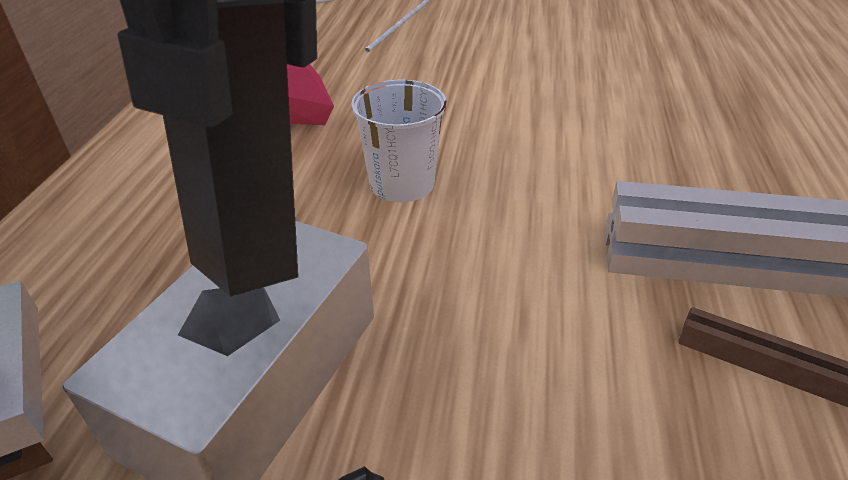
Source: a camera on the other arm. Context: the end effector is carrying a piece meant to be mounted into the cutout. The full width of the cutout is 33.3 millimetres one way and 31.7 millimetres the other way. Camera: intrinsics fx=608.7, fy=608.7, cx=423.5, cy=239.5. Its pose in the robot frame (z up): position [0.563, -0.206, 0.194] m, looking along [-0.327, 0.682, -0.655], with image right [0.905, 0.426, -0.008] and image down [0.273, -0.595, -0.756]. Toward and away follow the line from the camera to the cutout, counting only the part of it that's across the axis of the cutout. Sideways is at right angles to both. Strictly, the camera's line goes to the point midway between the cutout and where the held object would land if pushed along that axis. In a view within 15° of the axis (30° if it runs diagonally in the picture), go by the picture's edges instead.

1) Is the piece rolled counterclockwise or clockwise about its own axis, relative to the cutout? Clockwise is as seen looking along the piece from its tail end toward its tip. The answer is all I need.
Clockwise

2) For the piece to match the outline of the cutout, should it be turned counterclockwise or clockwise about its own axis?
Counterclockwise

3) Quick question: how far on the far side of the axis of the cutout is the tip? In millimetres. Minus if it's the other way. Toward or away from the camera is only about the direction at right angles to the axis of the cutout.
-7

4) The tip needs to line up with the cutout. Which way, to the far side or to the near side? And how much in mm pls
7 mm to the far side

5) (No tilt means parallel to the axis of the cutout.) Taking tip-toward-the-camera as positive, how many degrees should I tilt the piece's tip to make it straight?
-2 degrees

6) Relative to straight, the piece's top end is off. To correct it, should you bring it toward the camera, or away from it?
toward

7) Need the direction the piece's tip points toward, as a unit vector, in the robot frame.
[-0.05, -0.10, -0.99]

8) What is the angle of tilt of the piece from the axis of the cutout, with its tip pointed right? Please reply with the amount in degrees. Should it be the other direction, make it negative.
-6

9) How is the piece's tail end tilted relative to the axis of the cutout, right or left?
Right

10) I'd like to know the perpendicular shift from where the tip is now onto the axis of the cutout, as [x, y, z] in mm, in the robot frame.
[-12.2, -3.5, 0.0]

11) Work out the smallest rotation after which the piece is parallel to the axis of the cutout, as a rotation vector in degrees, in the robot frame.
[6, -3, 0]

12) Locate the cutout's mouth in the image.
[230, 315]

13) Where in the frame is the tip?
[250, 261]

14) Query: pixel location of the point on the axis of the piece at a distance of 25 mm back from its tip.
[242, 192]

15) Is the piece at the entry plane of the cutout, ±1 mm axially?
No

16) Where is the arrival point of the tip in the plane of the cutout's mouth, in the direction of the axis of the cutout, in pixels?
[266, 320]

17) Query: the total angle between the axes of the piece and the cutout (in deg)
7
